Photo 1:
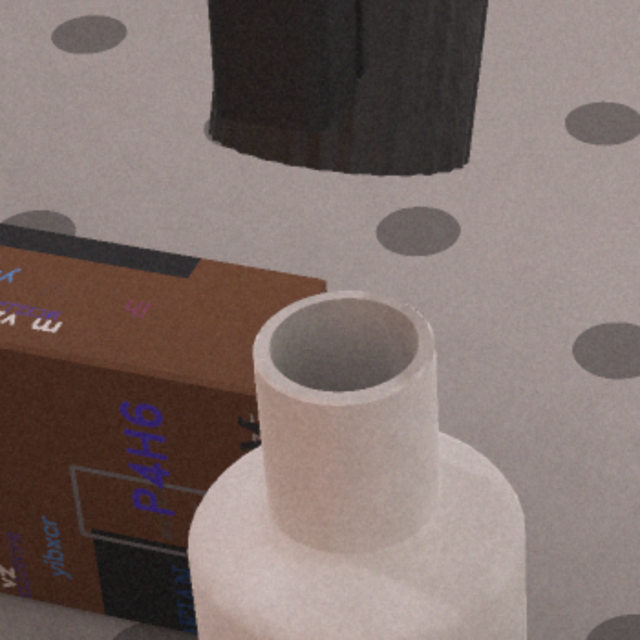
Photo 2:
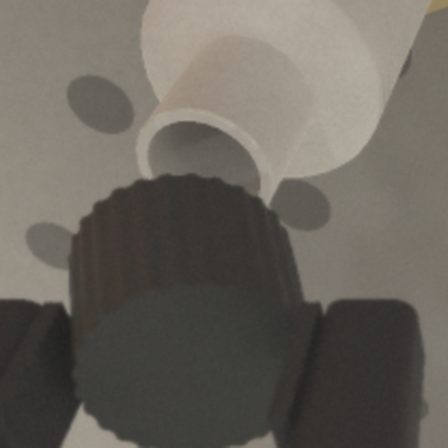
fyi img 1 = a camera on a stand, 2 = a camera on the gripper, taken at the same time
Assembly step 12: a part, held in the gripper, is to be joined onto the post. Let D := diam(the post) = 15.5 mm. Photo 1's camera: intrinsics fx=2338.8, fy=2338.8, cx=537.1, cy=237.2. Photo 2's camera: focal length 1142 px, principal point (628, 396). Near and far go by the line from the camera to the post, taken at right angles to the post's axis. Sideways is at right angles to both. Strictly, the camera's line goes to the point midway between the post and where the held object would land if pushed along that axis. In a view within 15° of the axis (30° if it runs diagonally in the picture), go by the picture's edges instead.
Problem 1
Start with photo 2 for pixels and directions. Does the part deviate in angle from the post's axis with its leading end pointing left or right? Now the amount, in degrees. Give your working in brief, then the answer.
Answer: Leading end at (184, 262)
10 mm back along its center line: (193, 325)
If it were straight, that would be at (148, 326)
The difference has a component of 38.7 px right
At about 11.12 px/mm, that's 38.7 / 11.12 = 3.5 mm
Its tail end leans asin(3.5 / 10) = 20° that way, so its leading end points left
Answer: 20° left
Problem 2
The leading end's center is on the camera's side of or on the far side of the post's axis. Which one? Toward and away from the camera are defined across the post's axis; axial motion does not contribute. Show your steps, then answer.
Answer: Photo 2: leading end at (184, 262), post at (204, 170)
Photo 1: leading end at (339, 145), post at (344, 343)
Let g be the gap along the axis, d the offset away from photo 2's camera, and s the offset to the right in photo 2
s ≈ 2.9 mm
In photo 2 it looks 9.0 mm out along the axis: 0.65 g + 0.76 d - 0.01 s = 9.0
In photo 1 it looks 16.3 mm out along the axis: 0.78 g - 0.52 d + 0.35 s = 16.3
Solving: g = 17.5 mm, d = -3.1 mm
Answer: camera's side
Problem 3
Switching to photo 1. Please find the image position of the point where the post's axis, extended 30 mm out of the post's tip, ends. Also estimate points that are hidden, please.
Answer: (323, 42)
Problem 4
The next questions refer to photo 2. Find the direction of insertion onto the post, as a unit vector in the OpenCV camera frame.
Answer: [0.07, -0.69, 0.72]
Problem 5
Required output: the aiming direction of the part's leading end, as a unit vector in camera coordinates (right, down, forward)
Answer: [-0.34, -0.68, 0.65]
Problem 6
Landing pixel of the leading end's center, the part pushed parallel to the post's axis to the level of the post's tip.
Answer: (239, 167)
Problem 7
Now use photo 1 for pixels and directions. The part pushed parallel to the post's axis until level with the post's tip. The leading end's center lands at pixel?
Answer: (350, 313)
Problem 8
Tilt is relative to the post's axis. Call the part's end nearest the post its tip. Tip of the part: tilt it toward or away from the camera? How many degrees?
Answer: Away, 22°
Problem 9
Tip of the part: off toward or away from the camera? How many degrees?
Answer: Toward, 22°
